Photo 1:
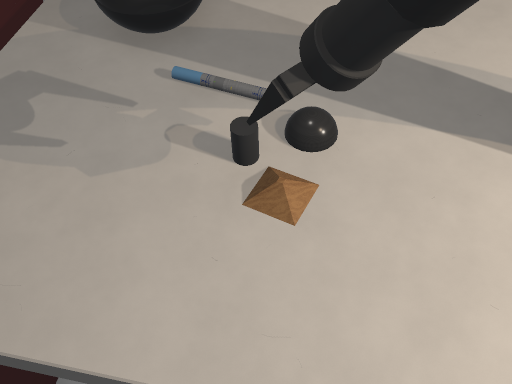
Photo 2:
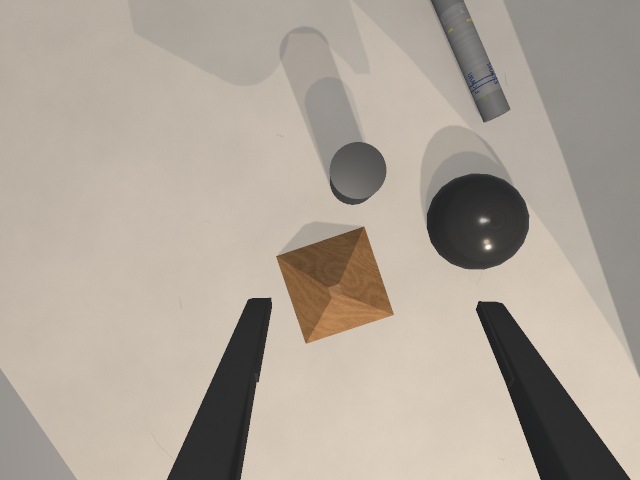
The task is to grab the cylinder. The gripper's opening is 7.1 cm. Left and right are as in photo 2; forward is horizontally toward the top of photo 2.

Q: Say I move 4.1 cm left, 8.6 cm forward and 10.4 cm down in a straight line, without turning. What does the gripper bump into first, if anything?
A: The cylinder
